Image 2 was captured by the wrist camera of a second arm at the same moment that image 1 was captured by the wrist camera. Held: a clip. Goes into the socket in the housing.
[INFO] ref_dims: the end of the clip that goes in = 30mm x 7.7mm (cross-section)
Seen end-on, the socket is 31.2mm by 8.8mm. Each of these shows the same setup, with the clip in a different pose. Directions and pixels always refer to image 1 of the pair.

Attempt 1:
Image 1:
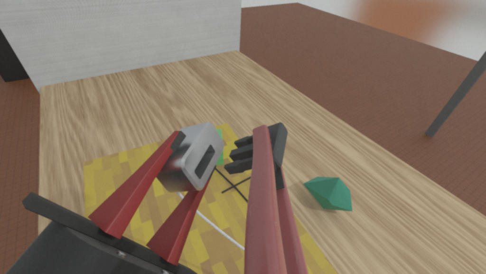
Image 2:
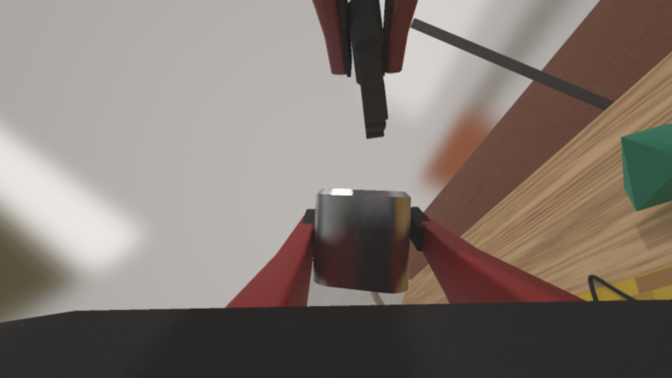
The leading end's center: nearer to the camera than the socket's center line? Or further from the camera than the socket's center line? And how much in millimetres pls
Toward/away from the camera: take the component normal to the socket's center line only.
Further, 1 mm
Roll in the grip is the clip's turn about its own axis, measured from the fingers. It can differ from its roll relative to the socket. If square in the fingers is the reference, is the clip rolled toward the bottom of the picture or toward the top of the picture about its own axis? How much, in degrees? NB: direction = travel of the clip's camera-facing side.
0.0 degrees

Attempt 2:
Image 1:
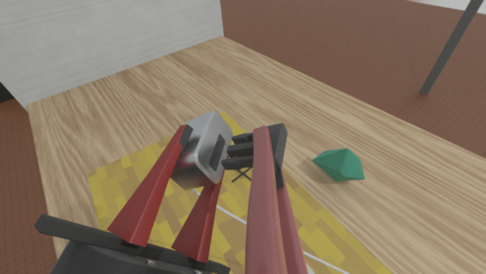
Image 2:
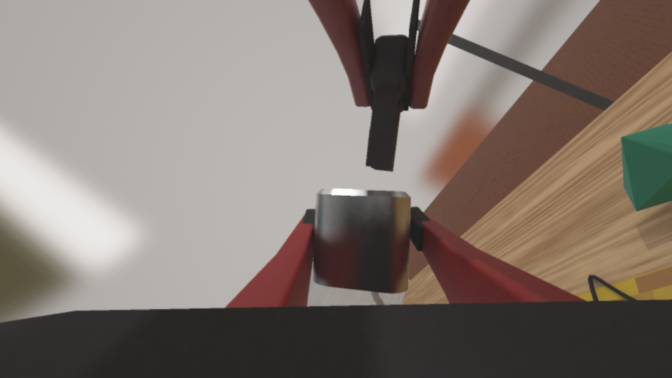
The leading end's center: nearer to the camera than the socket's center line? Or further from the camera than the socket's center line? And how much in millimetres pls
Further, 1 mm
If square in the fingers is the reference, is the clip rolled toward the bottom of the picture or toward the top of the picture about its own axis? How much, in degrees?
Up, 0.1 degrees
